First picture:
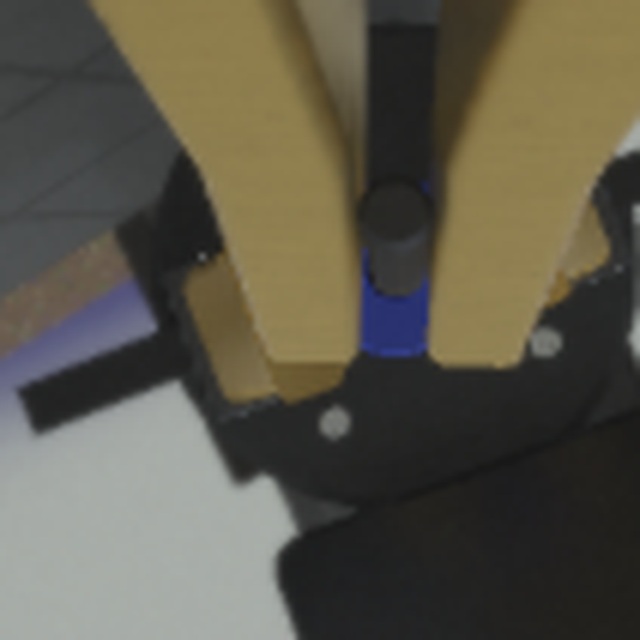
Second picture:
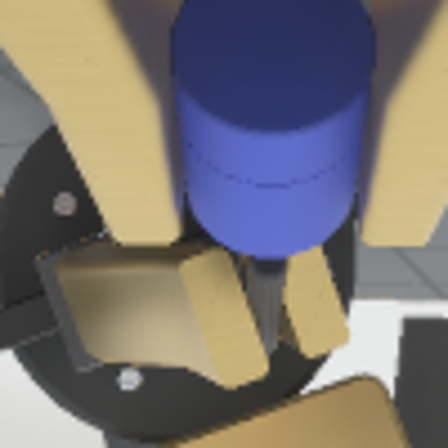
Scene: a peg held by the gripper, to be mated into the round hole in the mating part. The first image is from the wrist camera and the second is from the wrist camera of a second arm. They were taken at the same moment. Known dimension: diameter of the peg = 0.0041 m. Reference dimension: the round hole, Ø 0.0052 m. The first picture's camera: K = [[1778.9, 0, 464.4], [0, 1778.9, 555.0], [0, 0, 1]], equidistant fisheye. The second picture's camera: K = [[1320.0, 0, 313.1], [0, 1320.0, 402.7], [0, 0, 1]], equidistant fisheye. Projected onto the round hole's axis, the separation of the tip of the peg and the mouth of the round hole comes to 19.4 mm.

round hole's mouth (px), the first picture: (396, 266)
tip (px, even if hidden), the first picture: (398, 269)
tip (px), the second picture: (268, 261)
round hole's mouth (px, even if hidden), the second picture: (270, 180)
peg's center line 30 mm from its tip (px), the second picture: (262, 329)
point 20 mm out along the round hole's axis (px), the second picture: (269, 261)
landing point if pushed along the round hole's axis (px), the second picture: (269, 182)
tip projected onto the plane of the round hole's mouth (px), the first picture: (398, 269)
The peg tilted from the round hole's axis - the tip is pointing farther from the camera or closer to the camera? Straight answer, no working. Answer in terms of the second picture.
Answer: closer
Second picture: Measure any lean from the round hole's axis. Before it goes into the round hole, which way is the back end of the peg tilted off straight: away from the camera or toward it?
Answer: The back end is tilted 4° away from the camera.
